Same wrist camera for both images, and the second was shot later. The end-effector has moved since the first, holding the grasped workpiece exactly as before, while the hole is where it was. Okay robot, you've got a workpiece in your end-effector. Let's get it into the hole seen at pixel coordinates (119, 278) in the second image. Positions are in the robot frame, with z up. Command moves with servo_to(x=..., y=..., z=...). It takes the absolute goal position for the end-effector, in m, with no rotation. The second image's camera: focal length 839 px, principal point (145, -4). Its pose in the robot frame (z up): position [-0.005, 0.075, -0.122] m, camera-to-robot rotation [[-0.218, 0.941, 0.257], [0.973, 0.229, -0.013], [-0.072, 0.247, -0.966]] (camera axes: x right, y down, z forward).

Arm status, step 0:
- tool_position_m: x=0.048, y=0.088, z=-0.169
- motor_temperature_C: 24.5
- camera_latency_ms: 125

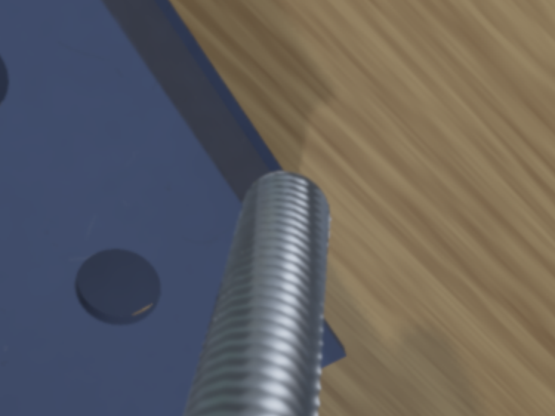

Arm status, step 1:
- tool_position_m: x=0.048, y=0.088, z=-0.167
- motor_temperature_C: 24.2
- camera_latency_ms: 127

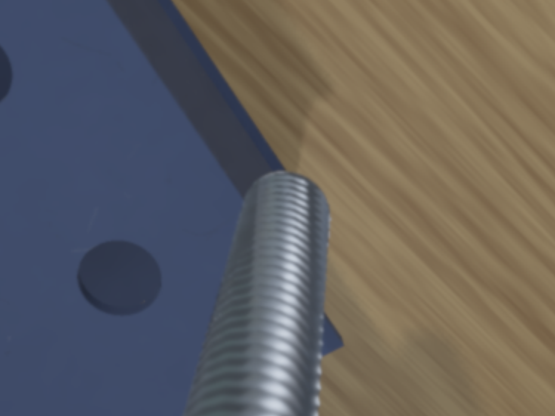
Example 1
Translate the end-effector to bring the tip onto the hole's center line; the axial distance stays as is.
servo_to(x=0.070, y=0.068, z=-0.167)
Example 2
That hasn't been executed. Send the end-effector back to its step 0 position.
servo_to(x=0.048, y=0.088, z=-0.169)
